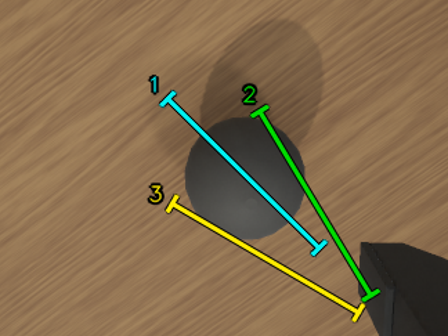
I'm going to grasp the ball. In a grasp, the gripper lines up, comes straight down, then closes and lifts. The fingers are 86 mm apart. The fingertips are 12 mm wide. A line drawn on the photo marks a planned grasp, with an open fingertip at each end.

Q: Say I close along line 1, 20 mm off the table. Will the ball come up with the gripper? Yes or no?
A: Yes
